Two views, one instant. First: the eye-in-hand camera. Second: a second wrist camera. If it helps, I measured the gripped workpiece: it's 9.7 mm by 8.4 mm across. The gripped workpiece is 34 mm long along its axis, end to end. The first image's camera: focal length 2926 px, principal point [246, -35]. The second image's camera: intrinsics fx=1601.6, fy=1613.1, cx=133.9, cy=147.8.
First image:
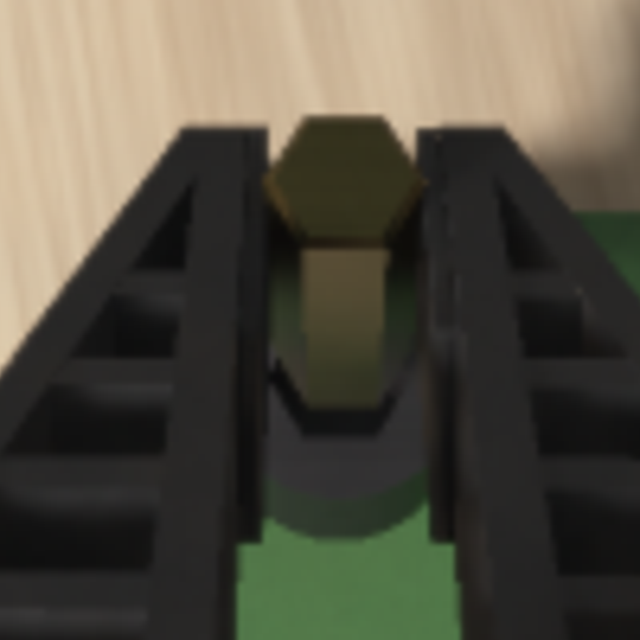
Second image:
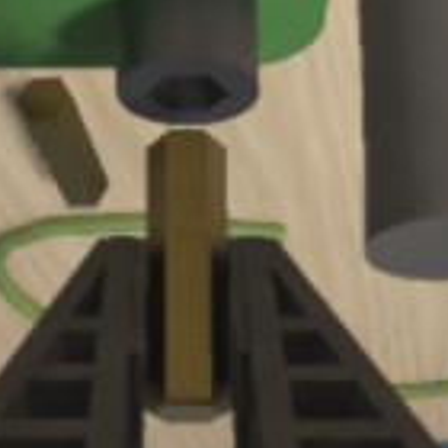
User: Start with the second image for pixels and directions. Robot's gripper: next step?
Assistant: It's lined up and straight, so guide it straight in.
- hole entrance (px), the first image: [339, 376]
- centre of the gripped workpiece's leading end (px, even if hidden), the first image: [342, 349]
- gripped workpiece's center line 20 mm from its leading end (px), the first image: [343, 254]
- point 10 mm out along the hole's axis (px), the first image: [340, 334]
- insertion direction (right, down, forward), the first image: [0.02, 0.42, 0.91]
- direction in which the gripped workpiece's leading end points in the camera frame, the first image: [0.03, 0.42, 0.91]
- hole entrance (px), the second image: [187, 93]
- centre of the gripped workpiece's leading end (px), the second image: [186, 142]
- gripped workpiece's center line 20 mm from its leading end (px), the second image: [187, 299]
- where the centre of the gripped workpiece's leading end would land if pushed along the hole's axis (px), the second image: [186, 93]
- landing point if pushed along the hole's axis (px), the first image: [342, 377]
